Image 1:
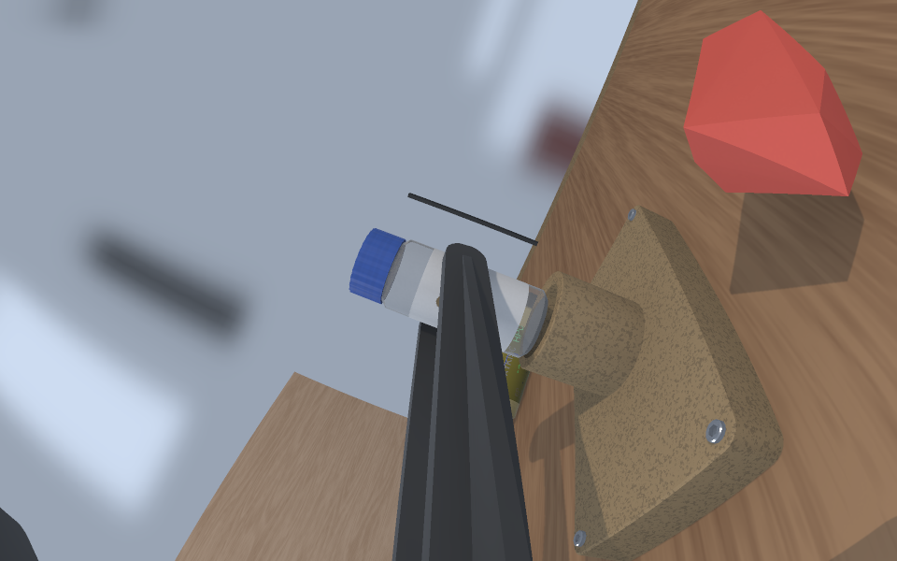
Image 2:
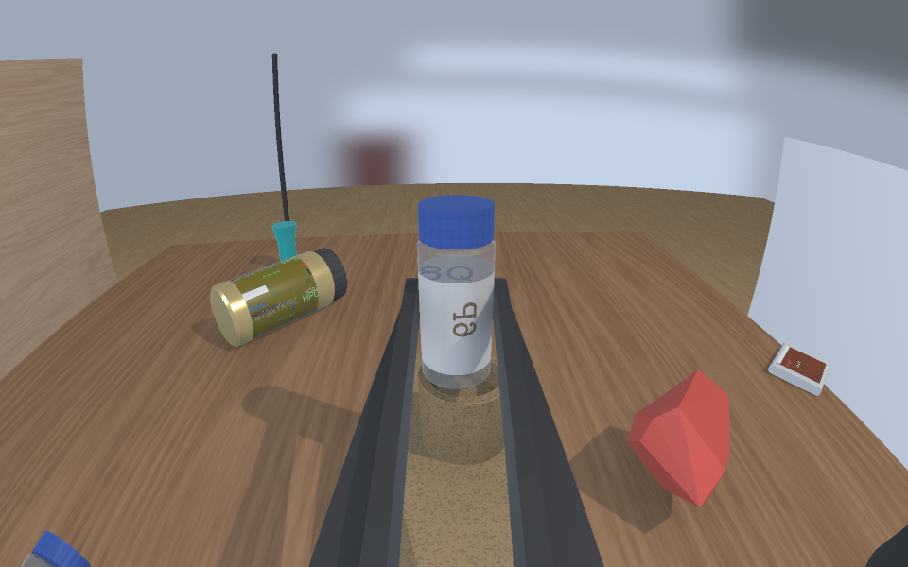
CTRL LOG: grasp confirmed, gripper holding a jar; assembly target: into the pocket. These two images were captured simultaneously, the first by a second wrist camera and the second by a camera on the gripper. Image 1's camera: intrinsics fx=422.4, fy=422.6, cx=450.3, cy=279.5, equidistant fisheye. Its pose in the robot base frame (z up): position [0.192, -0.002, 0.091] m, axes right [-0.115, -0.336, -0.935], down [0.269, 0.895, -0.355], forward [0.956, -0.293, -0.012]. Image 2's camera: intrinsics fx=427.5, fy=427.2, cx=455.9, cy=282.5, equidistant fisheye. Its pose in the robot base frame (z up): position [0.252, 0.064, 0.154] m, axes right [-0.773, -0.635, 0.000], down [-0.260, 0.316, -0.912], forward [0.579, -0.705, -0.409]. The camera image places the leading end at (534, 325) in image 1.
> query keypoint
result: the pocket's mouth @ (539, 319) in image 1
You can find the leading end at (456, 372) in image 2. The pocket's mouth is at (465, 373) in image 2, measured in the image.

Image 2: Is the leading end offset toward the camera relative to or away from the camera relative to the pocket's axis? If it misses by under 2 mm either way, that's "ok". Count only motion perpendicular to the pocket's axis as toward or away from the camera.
ok
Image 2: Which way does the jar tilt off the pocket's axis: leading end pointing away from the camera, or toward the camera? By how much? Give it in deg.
0.0°
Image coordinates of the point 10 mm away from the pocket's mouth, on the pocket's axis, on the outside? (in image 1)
(514, 309)
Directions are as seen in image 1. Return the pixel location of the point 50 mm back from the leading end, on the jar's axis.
(407, 277)
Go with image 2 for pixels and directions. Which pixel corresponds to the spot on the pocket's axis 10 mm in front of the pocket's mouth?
(465, 352)
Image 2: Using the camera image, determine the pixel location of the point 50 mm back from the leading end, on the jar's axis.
(456, 252)
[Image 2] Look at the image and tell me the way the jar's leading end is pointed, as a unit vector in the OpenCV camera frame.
[0.00, 0.91, 0.41]
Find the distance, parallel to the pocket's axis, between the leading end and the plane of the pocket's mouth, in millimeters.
0 mm
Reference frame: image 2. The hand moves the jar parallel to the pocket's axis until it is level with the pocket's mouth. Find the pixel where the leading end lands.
(456, 372)
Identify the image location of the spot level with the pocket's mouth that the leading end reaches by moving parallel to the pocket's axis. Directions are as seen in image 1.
(535, 325)
